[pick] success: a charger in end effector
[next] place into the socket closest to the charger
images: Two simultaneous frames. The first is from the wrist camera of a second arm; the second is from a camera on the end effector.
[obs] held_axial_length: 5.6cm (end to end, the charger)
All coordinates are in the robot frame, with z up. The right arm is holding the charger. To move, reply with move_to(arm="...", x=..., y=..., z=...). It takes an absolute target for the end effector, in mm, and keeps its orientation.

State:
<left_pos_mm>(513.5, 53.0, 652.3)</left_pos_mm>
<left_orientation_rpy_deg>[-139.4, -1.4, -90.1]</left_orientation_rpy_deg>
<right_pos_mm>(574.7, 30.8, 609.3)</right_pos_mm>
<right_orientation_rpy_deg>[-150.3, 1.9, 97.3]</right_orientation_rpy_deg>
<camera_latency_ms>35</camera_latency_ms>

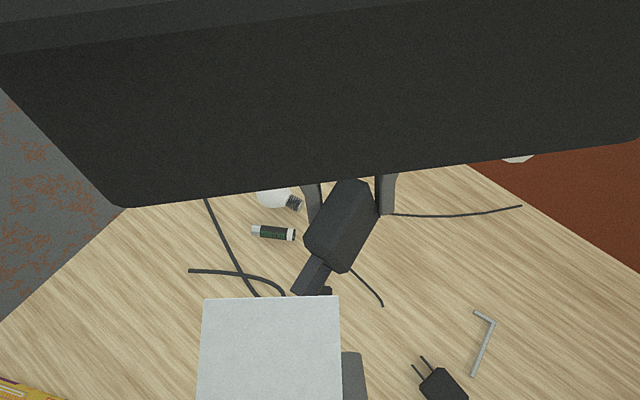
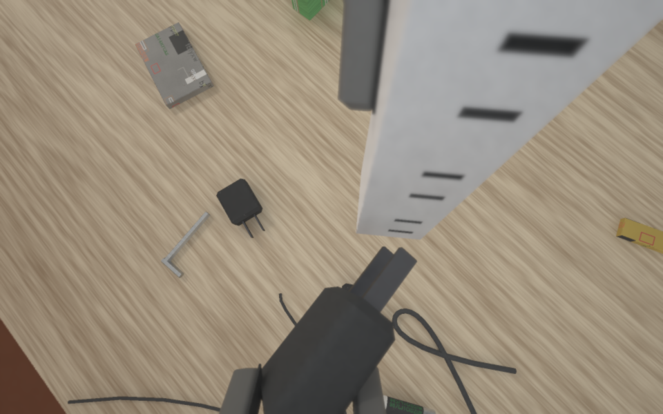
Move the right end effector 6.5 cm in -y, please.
move_to(arm="right", x=574.7, y=-34.2, z=609.3)
